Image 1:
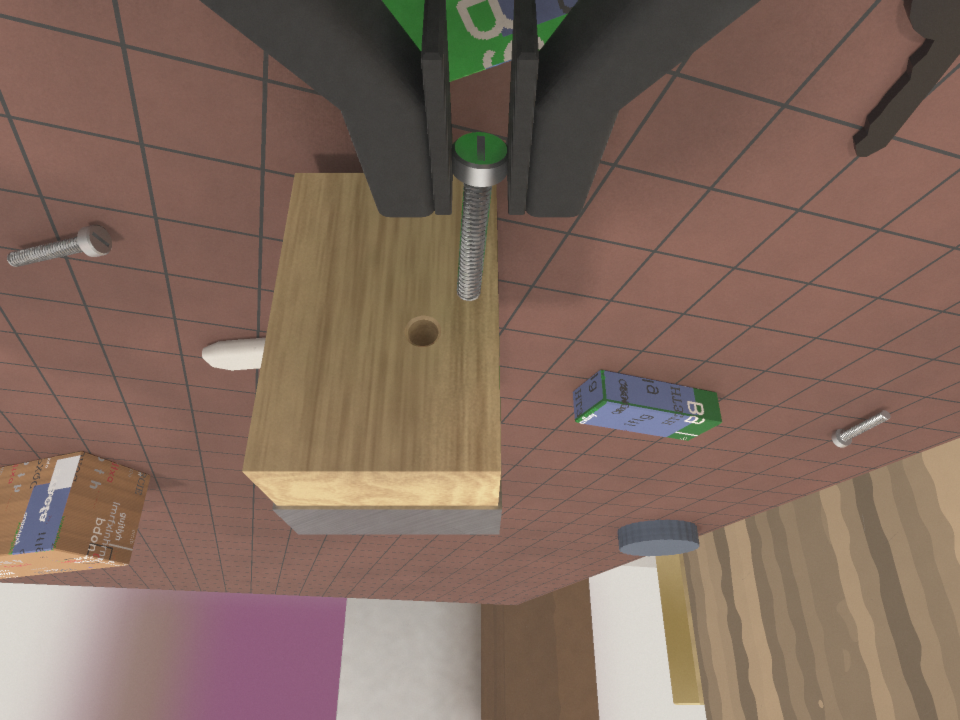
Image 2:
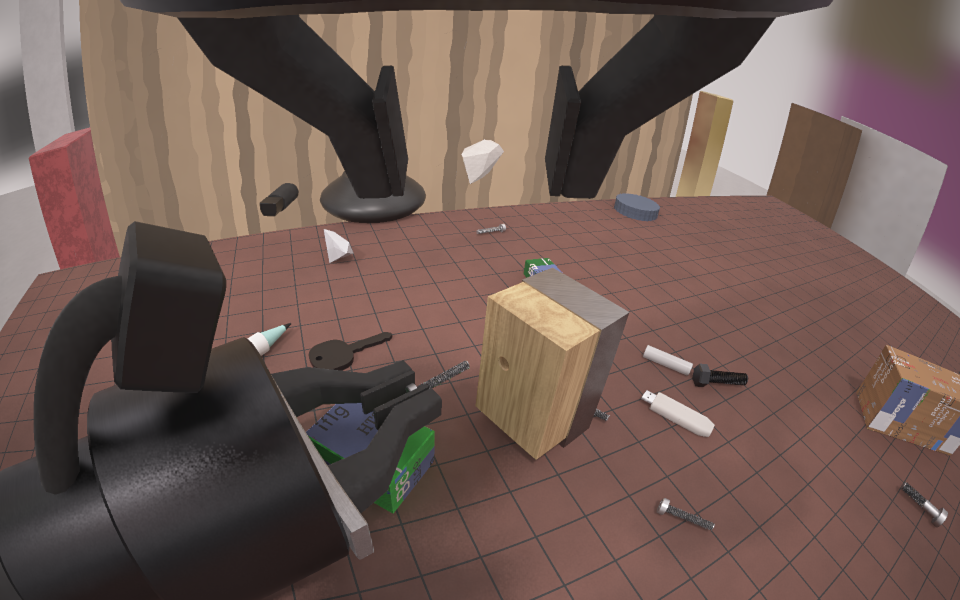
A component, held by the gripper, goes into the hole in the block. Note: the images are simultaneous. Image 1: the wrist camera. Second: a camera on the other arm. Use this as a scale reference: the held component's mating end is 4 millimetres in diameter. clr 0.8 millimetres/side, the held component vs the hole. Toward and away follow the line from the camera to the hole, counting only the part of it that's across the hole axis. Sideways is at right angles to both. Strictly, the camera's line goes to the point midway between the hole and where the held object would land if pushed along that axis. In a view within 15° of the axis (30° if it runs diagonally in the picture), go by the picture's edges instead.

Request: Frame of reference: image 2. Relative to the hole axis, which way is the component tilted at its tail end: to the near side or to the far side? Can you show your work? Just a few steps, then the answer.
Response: If it were straight, the component would be seen about 59° from end-on
It's seen about 68° from end-on
Its tail end leans 68 - 59 = 9° to the far side, so its tip points to the near side
Final answer: far side
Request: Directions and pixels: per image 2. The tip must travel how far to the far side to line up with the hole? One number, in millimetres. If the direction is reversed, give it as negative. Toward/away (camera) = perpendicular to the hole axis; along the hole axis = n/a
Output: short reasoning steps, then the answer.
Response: Image 2: tip at (467, 364), hole at (503, 363)
Image 1: tip at (468, 292), hole at (422, 331)
Let g be the gap along the axis, d the offset away from image 2's camera, and s the offset downward in image 2
s ≈ -6.8 mm
In image 2 it looks 13.2 mm out along the axis: 0.82 g + 0.57 d + 0.01 s = 13.2
In image 1 it looks 8.3 mm across the axis (right is positive): 0.74 d - 0.67 s = 8.3
Solving: g = 12.7 mm, d = 5.1 mm
Final answer: -5.1
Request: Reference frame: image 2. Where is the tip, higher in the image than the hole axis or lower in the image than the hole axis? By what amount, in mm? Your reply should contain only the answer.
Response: 6.8 mm higher
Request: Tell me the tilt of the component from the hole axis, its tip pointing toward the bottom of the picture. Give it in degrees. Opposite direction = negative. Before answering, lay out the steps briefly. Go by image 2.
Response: Tip at (467, 364)
10 mm back along its center line: (447, 375)
If it were straight, that would be at (448, 373)
The difference has a component of 0.8 px toward the bottom of the picture
At about 2.46 px/mm, that's 0.8 / 2.46 = 0.3 mm
Its tail end leans asin(0.3 / 10) = 2° that way, so its tip points toward the top of the picture
Final answer: -2
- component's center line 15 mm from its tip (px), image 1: (474, 223)
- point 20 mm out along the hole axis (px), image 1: (412, 265)
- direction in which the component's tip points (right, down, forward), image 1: [-0.07, 0.59, 0.80]
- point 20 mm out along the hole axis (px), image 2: (466, 383)
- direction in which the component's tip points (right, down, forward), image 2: [0.81, -0.38, 0.45]
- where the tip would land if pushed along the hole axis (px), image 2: (490, 352)
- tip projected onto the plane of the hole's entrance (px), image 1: (469, 332)
